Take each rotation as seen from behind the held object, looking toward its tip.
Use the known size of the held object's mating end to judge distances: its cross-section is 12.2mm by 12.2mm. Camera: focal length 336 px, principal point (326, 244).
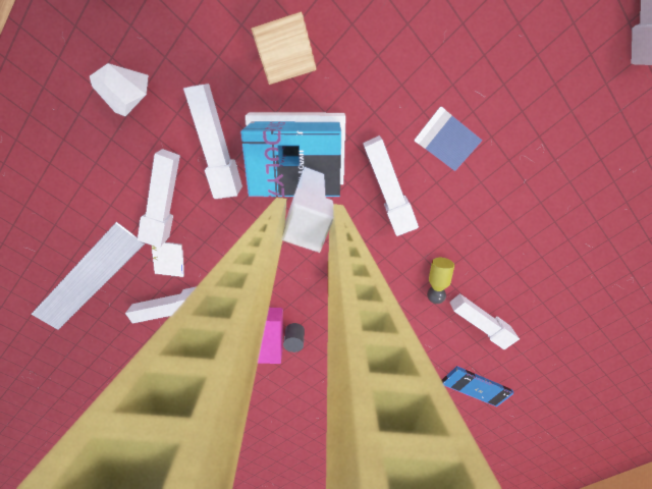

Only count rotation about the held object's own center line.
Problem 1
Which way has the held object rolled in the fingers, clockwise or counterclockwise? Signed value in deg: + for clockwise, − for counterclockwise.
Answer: 14.1
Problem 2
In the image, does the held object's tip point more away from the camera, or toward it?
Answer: away
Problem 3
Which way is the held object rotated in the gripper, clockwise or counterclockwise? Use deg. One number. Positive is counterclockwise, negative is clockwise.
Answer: -14.1
